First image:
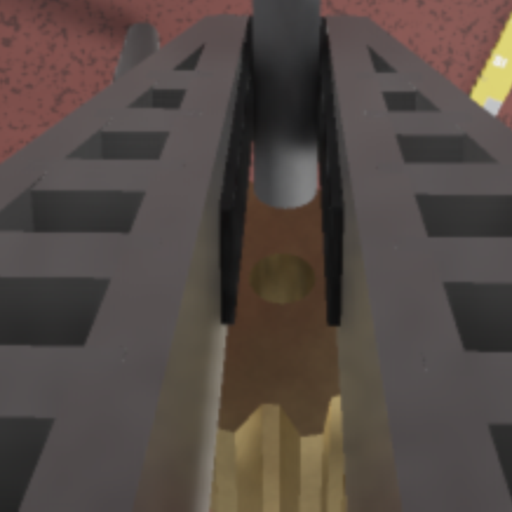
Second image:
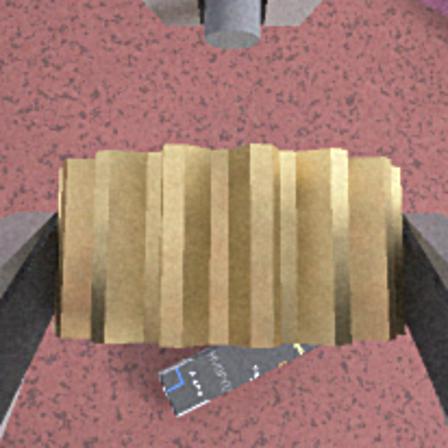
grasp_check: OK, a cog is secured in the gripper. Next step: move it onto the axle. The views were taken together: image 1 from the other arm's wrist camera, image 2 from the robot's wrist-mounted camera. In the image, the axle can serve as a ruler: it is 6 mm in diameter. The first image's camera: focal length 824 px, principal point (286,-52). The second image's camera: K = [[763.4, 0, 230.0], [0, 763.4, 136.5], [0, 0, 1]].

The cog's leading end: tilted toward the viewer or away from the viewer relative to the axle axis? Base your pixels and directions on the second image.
toward
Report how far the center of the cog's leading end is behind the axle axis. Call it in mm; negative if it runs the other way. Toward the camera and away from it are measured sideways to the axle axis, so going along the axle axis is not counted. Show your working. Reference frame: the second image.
The second image: leading end at (229,171), axle at (232,40)
The first image: leading end at (282,277), axle at (285,188)
Let g be the gap along the axis, d the offset away from the second image's camera, and s the offset to the right in the second image
s ≈ -0.3 mm
In the second image it looks 14.3 mm out along the axis: 0.94 g + 0.34 d = 14.3
In the first image it looks 9.1 mm out along the axis: 0.81 g - 0.59 d = 9.1
Solving: g = 13.9 mm, d = 3.6 mm
So: 3.6
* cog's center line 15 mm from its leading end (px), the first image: (281,379)
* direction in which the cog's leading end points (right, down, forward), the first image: [0.01, -0.92, -0.39]
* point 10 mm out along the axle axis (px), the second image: (232,129)
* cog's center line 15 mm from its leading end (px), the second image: (229,312)
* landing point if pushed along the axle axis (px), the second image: (229,50)
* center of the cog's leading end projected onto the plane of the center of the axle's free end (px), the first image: (282,166)
